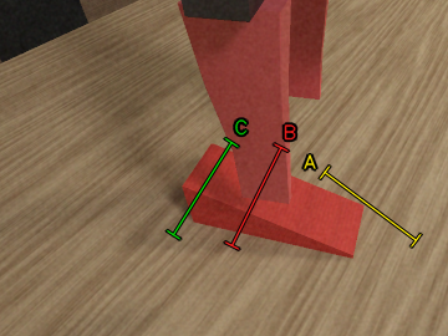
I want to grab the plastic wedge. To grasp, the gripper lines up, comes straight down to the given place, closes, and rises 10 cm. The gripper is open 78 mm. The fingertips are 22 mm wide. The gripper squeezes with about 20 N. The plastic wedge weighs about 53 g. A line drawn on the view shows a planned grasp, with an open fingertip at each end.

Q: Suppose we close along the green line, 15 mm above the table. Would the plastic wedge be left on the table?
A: No
